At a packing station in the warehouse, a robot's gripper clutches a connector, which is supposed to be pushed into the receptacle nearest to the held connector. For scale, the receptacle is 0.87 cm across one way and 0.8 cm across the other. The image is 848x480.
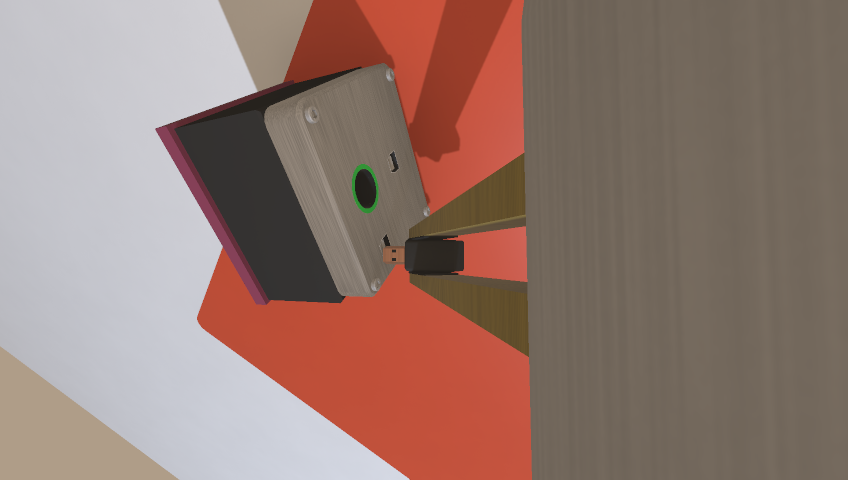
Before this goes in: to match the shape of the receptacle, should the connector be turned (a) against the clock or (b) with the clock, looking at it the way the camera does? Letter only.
a
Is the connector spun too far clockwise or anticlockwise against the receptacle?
clockwise
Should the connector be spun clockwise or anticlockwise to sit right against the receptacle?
anticlockwise
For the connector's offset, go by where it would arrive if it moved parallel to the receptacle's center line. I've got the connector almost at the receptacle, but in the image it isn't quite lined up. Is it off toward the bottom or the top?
bottom
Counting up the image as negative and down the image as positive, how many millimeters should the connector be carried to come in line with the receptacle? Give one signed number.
-3.7 mm
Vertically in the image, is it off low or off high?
Low
